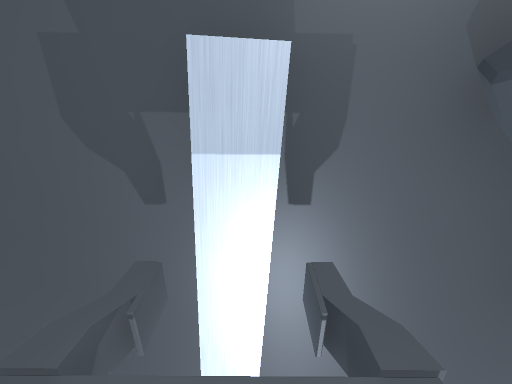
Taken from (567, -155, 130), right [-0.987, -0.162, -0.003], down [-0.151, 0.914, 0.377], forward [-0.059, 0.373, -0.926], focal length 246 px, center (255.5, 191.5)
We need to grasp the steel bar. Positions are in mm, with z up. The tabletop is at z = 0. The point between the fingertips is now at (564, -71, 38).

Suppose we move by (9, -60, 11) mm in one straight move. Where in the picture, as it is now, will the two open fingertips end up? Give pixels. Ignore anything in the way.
(132, 163) and (325, 164)

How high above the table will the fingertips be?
49 mm

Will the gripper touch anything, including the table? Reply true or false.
false

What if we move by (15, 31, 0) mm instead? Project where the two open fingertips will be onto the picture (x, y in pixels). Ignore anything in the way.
(134, 323) and (262, 324)

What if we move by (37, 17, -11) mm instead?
(102, 281) and (225, 281)

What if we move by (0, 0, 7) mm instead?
(160, 290) and (306, 291)

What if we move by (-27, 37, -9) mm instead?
(216, 326) and (332, 326)

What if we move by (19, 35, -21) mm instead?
(143, 296) and (253, 297)
